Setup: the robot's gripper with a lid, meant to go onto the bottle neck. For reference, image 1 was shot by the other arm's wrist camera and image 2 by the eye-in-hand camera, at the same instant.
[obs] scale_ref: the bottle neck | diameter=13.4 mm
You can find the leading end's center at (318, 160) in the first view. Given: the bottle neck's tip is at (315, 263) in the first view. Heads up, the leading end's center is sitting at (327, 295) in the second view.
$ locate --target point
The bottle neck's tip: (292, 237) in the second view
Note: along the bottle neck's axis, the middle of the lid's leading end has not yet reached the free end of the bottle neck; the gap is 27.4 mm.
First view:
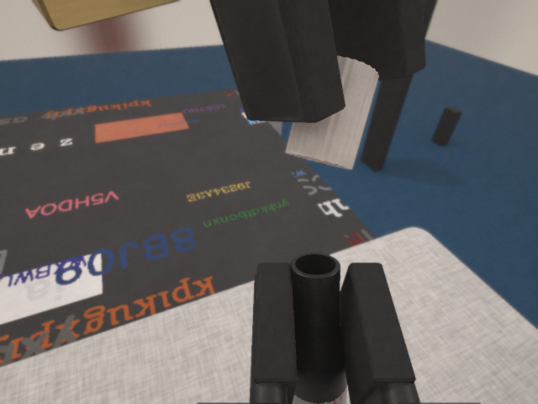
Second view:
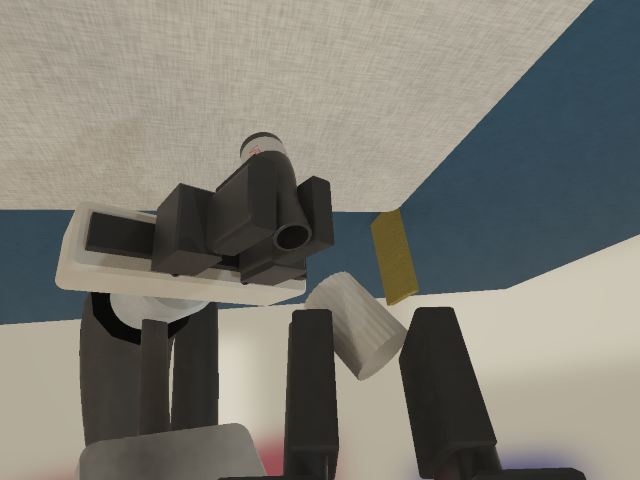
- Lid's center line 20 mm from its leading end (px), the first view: (339, 81)
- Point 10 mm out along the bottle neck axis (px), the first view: (315, 229)
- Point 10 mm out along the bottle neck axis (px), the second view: (300, 259)
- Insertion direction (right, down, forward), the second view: [-0.30, -0.69, 0.66]
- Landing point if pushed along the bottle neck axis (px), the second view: (302, 230)
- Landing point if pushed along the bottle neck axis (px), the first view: (318, 256)
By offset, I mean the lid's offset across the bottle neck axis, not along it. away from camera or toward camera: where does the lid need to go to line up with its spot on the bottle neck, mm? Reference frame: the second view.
away from camera, 1.7 mm
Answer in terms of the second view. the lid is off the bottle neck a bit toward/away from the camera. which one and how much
toward, 1.7 mm
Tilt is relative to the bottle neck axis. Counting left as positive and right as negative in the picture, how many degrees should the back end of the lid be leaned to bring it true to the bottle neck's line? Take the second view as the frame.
20°
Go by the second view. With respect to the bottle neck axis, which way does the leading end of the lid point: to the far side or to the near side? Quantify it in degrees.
Near side, 5°
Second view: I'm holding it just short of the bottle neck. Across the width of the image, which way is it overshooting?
To the right.
